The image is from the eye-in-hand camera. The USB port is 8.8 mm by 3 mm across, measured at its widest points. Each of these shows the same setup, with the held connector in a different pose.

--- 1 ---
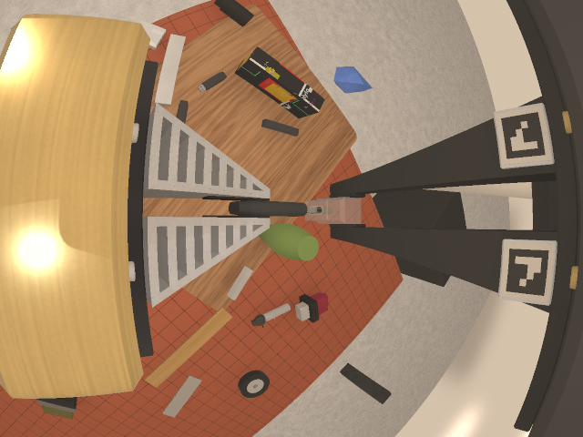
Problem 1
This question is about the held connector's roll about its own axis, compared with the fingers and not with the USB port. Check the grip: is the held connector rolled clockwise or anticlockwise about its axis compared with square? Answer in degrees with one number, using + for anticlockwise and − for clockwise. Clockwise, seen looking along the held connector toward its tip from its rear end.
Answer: 0
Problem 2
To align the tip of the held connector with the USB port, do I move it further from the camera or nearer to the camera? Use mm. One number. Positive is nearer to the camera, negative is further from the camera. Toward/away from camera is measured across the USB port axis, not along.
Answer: 0.0
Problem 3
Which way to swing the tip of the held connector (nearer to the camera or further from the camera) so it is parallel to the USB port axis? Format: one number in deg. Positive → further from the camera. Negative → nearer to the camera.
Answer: 0
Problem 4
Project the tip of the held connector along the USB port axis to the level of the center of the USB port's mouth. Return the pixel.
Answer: (315, 210)
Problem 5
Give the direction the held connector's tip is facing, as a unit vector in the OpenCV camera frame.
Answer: [0.79, 0.00, 0.61]

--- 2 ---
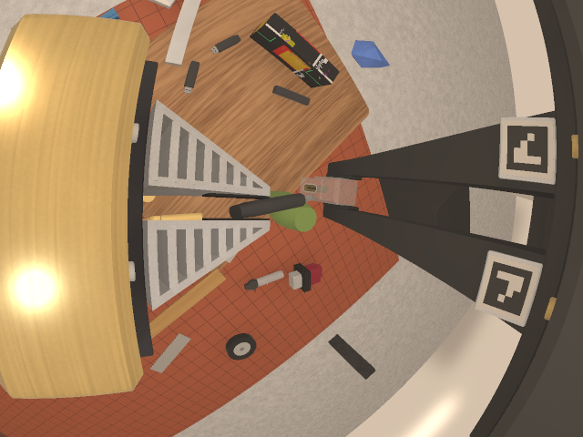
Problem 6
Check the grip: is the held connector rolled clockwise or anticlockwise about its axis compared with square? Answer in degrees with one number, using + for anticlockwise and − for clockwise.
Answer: 0
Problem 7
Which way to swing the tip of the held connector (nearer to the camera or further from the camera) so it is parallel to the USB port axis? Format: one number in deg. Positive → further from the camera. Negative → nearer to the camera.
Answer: -6
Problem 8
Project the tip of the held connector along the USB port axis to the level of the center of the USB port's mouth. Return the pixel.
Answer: (309, 198)
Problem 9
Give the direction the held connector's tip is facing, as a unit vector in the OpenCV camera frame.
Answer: [0.74, -0.19, 0.64]
